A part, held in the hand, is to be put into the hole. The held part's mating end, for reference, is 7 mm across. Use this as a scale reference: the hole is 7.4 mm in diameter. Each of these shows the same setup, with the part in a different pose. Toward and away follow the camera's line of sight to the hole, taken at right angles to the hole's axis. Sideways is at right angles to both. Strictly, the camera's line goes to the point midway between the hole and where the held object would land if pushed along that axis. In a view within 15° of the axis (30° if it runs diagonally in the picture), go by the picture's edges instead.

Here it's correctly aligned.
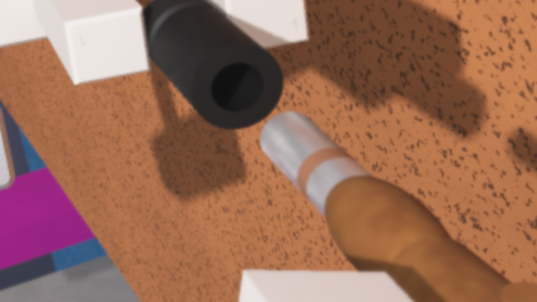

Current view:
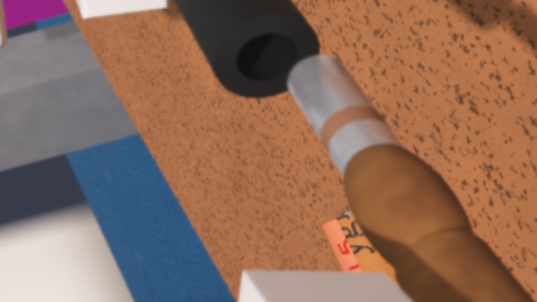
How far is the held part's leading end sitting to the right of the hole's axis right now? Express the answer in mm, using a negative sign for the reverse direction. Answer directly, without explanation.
3.6

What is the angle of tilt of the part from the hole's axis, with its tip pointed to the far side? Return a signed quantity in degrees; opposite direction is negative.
2

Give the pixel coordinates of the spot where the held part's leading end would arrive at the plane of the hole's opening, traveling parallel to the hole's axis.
(303, 59)

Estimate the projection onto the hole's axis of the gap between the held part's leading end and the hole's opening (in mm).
3.7

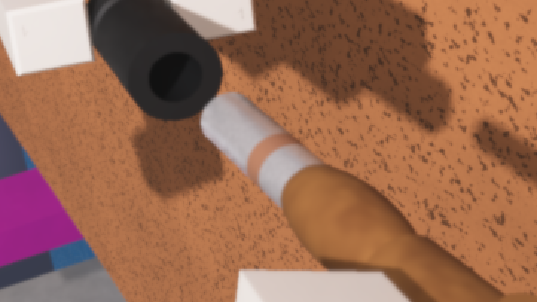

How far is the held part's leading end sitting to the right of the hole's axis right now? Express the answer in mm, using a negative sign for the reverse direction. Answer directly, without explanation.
1.6

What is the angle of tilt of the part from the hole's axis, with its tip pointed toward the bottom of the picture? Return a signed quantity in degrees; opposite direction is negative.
-5

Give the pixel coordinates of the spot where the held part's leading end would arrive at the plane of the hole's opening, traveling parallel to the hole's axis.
(187, 75)

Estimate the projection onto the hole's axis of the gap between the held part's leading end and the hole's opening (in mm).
13.1

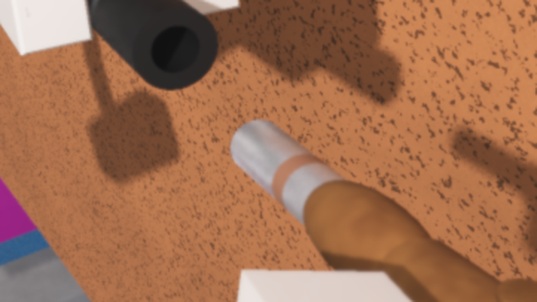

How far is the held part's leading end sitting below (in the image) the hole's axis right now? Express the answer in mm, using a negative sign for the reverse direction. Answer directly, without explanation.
2.4

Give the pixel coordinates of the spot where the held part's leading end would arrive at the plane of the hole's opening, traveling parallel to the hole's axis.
(179, 74)

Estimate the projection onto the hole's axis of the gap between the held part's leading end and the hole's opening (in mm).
22.9

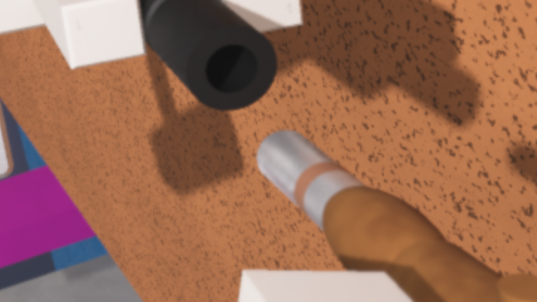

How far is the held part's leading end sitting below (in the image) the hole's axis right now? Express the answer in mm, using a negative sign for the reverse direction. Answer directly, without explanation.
3.3

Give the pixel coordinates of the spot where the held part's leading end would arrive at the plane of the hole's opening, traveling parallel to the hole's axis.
(227, 97)

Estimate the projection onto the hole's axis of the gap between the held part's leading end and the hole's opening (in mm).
17.4

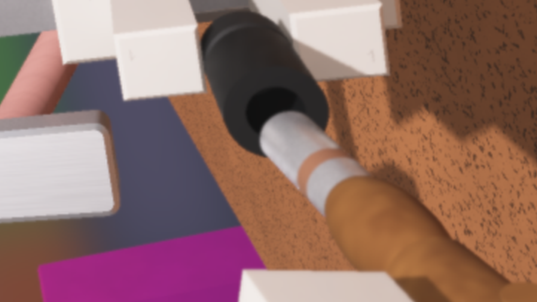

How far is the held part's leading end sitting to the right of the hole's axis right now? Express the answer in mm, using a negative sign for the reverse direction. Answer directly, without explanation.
-0.1

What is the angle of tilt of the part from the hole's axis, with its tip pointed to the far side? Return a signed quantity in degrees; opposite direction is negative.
-8

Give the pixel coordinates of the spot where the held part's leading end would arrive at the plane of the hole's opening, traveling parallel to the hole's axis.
(275, 114)

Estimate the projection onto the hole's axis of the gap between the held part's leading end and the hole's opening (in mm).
6.9

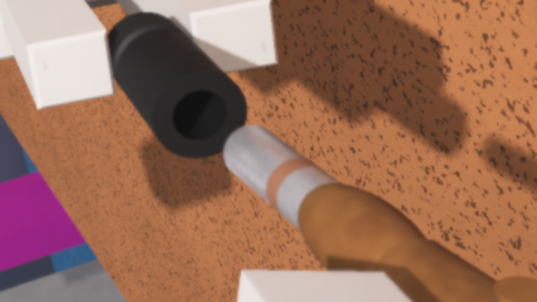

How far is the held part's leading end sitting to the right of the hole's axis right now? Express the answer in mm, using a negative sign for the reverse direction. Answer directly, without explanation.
1.8

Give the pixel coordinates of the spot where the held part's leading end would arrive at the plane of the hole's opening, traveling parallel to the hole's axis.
(215, 113)

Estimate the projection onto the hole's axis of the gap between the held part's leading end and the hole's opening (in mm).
10.7
